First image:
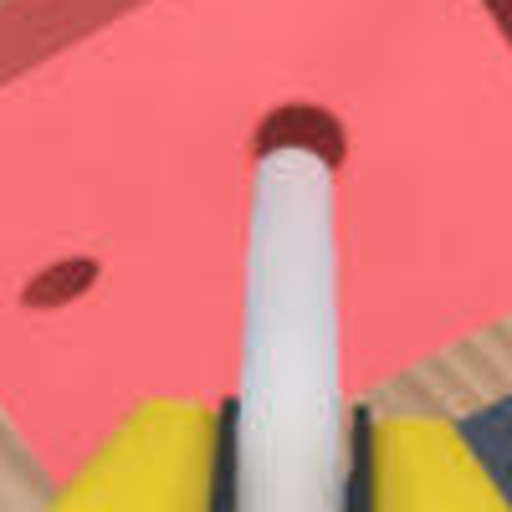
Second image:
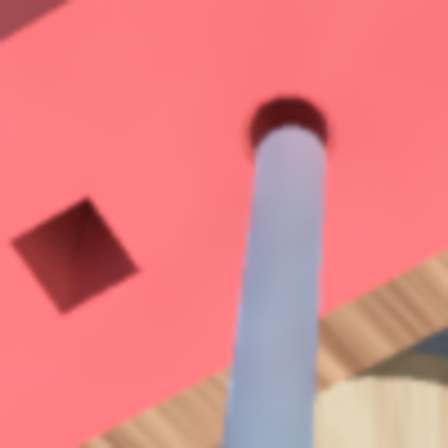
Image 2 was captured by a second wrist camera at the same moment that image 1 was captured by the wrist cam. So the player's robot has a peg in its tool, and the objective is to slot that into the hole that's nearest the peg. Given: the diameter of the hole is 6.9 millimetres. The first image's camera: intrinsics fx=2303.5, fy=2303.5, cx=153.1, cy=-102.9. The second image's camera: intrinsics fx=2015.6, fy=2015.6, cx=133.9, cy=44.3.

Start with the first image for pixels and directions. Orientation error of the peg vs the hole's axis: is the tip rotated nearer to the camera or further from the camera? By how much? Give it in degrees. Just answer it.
Further, 4°
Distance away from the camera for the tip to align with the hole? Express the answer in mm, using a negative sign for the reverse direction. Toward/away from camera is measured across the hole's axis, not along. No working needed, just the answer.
0
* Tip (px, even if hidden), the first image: (292, 182)
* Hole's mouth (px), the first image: (299, 148)
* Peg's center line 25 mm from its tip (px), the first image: (291, 310)
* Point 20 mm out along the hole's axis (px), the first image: (292, 257)
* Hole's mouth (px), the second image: (288, 135)
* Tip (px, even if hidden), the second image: (291, 155)
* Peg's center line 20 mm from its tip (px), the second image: (281, 273)
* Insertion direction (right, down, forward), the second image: [0.09, -0.33, 0.94]
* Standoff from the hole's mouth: 6 mm
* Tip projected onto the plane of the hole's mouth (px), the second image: (292, 131)
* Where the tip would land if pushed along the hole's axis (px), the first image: (294, 154)
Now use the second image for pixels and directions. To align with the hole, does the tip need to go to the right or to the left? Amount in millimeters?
0 mm
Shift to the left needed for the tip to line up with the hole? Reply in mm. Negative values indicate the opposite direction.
0
